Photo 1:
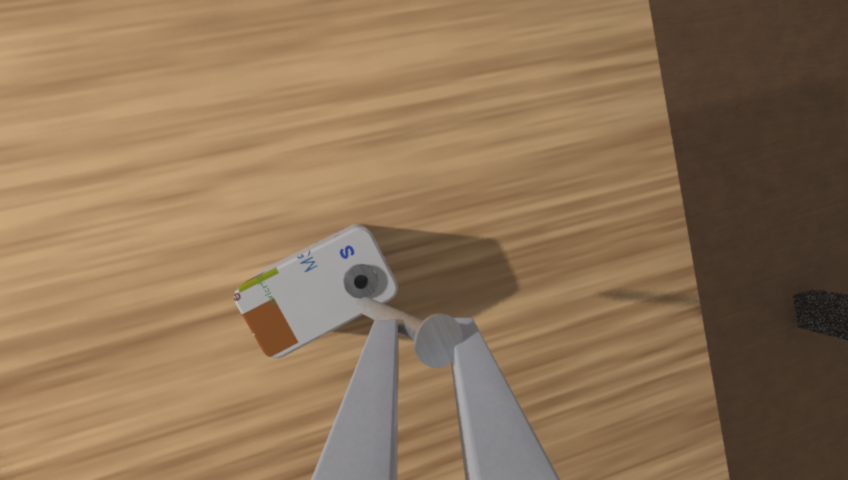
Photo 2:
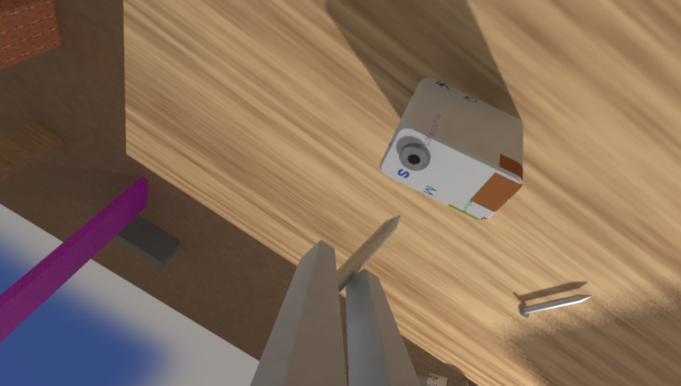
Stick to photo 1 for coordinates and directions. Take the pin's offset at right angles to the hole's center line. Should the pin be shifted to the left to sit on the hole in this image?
No
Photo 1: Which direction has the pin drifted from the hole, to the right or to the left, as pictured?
It has drifted to the left.
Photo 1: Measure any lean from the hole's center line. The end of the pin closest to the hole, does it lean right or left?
It leans left.
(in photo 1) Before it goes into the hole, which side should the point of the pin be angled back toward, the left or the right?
It should be angled back toward the right.
